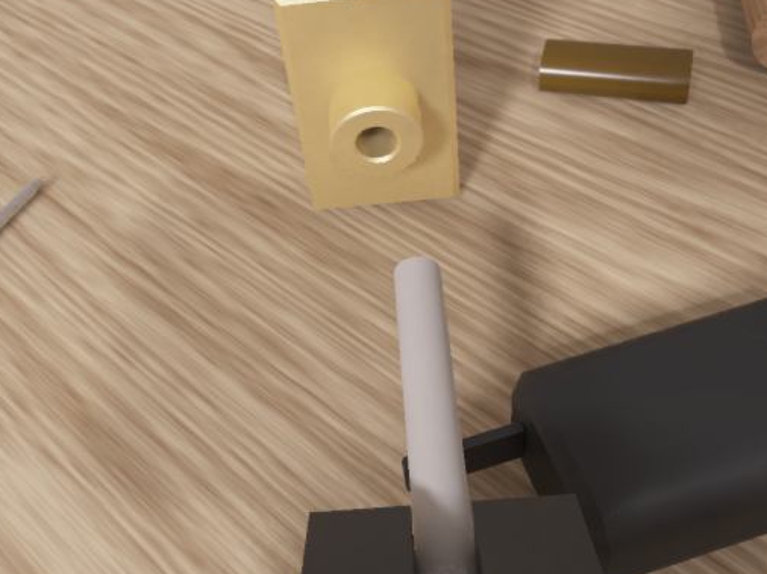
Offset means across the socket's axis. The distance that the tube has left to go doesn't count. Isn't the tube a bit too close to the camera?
Yes
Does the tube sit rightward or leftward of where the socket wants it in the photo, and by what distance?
Rightward, 4.2 mm
